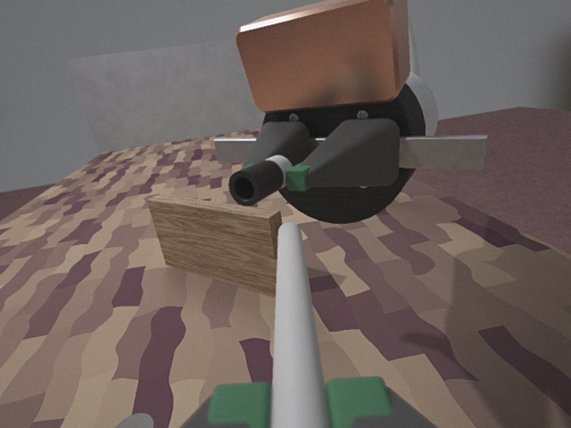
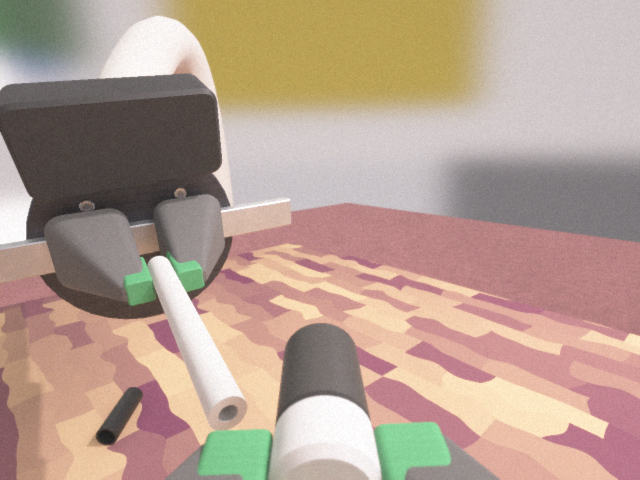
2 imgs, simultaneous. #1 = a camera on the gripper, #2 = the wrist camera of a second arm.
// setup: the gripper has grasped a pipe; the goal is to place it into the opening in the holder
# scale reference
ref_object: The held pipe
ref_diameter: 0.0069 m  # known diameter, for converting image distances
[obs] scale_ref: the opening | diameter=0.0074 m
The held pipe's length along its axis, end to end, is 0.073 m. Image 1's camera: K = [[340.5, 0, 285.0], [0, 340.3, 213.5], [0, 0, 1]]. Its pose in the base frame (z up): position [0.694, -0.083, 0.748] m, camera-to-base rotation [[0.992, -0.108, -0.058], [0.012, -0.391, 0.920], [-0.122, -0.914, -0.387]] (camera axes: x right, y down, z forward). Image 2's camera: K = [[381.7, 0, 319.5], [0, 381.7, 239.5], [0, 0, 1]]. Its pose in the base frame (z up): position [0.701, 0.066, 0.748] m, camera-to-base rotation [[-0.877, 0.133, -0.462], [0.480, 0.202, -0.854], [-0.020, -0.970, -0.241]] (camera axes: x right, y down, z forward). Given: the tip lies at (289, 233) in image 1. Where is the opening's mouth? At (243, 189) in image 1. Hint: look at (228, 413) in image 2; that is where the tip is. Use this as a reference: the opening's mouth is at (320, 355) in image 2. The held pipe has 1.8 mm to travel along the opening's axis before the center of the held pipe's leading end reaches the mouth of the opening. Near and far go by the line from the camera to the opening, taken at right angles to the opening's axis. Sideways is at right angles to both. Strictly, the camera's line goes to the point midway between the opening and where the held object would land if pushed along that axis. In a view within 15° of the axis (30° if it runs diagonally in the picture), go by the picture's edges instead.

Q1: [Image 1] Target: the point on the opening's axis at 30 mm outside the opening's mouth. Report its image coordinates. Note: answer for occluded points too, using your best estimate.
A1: (171, 224)
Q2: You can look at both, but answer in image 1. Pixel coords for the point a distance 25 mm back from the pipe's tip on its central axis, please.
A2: (292, 271)
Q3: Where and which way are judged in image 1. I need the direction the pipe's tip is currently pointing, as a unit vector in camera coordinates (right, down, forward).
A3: [-0.01, -0.29, 0.96]
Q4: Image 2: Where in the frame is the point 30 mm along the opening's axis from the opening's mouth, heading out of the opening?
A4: (317, 280)
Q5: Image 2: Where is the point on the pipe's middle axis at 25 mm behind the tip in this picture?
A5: (193, 339)
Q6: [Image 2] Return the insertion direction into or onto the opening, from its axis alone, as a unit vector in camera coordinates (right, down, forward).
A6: [0.02, 0.29, -0.96]
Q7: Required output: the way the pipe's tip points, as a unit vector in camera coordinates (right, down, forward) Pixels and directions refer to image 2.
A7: [0.51, 0.30, -0.81]
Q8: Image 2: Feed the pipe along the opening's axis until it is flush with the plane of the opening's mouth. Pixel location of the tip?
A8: (226, 421)
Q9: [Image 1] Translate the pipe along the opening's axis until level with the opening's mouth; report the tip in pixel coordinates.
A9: (292, 230)
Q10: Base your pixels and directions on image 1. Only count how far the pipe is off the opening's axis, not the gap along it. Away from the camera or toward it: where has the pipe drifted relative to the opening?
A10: Toward it
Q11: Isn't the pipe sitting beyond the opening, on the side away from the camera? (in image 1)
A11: No
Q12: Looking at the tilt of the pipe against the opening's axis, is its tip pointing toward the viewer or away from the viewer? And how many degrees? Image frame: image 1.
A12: Away, 27°
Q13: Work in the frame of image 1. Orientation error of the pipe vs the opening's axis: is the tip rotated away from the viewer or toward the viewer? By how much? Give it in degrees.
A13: Away, 27°
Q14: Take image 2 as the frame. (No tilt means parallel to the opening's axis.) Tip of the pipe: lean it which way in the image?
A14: Left
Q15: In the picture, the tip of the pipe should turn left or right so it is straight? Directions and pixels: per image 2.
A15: left
